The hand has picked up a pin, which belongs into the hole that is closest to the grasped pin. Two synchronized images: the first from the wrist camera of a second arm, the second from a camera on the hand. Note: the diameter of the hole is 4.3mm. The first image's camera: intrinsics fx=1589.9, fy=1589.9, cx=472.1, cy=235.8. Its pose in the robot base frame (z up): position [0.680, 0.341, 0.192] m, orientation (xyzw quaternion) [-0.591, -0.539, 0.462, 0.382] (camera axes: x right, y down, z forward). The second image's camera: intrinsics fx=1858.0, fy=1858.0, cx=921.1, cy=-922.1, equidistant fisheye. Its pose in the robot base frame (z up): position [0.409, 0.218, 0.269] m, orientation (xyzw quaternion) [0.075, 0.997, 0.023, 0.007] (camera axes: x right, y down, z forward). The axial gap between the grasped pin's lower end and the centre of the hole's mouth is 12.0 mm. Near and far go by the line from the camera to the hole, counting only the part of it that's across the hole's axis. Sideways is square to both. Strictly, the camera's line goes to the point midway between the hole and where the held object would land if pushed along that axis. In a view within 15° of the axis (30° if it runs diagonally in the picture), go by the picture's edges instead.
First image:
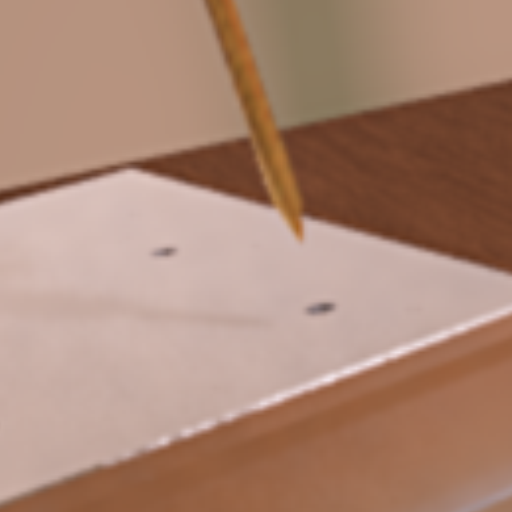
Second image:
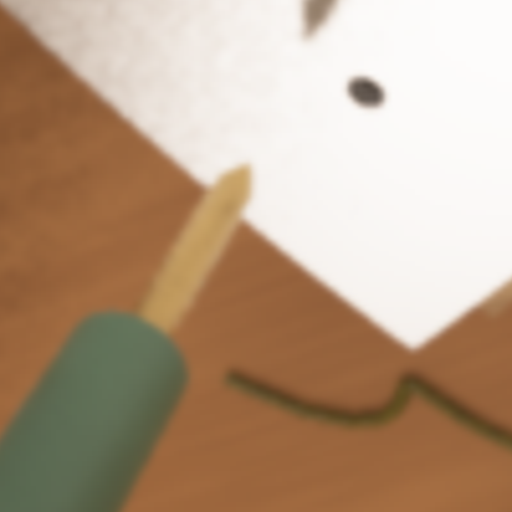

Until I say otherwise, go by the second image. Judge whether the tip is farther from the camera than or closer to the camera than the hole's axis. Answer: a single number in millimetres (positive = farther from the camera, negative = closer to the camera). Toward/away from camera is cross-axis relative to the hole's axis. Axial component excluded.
5
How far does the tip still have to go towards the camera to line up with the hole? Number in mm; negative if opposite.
5
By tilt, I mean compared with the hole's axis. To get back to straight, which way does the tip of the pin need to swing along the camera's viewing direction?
Toward the camera
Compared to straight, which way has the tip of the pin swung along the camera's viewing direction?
Away from the camera
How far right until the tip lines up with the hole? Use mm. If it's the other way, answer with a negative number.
6
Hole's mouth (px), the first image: (320, 308)
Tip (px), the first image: (301, 241)
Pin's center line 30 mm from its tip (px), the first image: (225, 17)
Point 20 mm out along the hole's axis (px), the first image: (296, 166)
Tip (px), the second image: (249, 163)
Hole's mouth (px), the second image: (366, 92)
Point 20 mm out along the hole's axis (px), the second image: (303, 214)
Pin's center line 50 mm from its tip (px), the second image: (75, 448)
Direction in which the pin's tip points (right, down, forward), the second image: [-0.10, 0.15, 0.98]
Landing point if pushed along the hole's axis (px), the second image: (289, 95)
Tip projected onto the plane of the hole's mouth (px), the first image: (316, 328)
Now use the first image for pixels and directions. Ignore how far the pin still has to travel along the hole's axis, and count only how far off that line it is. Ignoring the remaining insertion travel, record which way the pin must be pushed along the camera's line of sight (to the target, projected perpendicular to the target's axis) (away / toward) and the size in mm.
Away, 8 mm
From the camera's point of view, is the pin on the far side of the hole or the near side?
The near side
